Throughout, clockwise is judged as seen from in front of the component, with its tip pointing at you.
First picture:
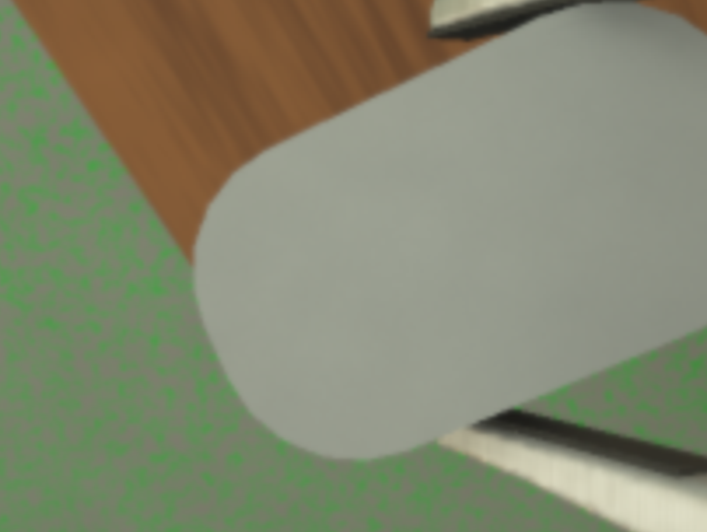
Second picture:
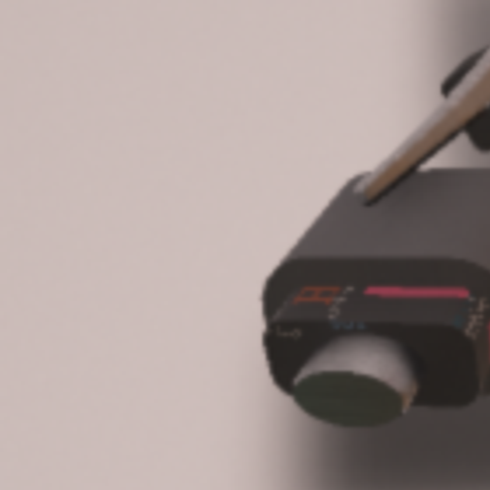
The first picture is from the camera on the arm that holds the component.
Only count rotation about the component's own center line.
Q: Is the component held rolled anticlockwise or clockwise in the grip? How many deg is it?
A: clockwise, 25 degrees
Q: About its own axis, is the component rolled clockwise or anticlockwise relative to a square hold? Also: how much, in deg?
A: clockwise, 25 degrees
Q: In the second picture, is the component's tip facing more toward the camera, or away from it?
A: toward
